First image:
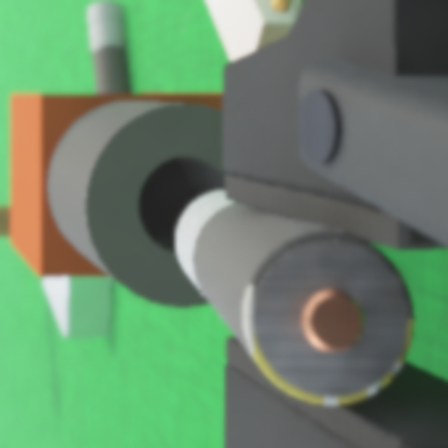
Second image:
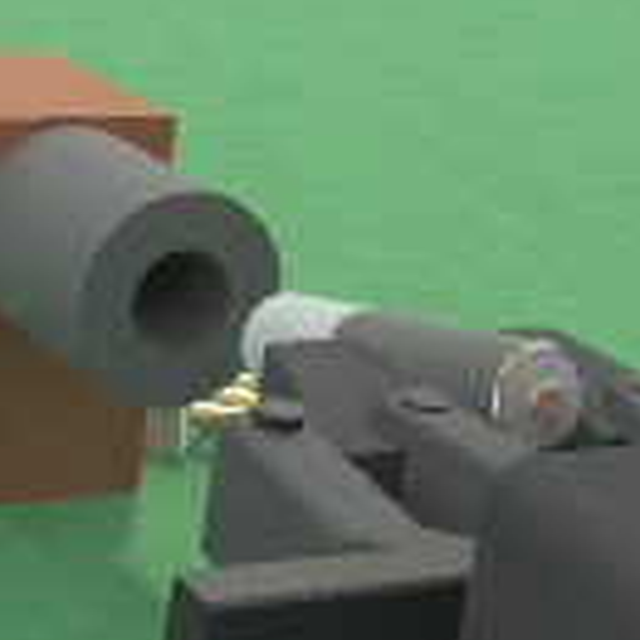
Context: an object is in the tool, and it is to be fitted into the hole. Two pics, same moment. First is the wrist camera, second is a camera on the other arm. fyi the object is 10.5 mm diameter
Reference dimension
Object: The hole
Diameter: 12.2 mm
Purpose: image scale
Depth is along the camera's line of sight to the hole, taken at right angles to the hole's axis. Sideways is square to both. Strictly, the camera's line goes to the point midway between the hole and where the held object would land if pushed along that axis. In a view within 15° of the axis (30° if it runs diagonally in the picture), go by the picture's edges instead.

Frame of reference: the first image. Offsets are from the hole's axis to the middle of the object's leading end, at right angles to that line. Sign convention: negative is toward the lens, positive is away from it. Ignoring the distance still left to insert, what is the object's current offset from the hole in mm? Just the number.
-2.0
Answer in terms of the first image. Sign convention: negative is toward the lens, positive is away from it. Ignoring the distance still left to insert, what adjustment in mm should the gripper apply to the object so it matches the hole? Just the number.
2.0
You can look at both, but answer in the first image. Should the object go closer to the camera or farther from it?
Farther
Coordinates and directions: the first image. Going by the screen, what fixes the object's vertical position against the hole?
Bring it higher
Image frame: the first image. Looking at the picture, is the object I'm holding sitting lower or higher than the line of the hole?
lower
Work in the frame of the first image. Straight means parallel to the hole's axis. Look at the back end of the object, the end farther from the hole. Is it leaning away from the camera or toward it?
Toward it
